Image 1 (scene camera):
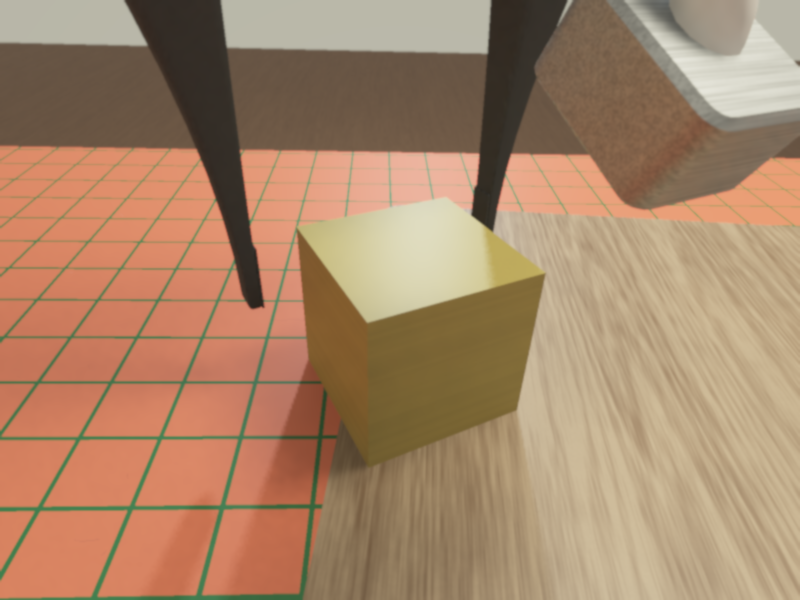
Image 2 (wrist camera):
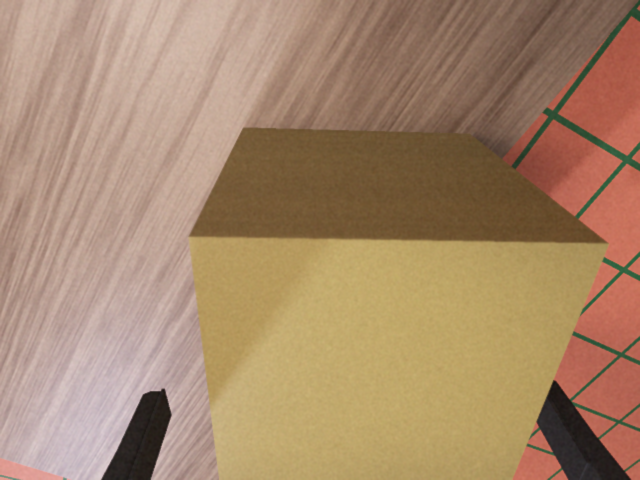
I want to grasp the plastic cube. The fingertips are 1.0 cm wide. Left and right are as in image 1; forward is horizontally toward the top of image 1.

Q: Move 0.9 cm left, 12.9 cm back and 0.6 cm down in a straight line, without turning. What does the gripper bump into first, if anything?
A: The plastic cube
